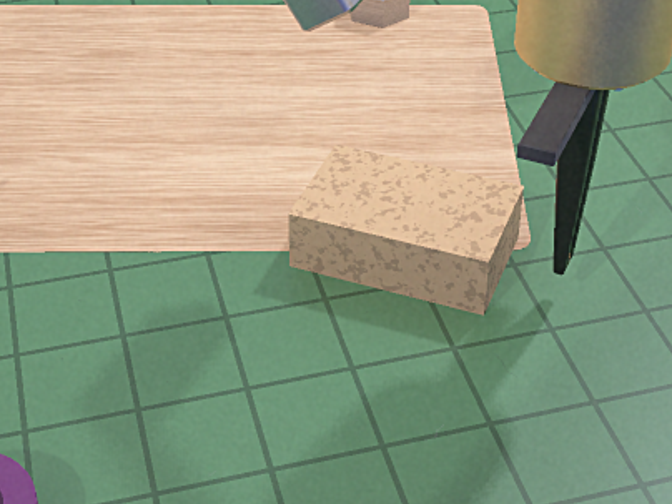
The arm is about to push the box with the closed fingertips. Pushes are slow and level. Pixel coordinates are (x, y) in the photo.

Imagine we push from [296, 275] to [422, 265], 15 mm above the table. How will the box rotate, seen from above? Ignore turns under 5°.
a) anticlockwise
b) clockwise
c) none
a

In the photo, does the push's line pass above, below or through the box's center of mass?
Below it

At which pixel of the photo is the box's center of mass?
[406, 226]

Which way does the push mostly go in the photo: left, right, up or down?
right
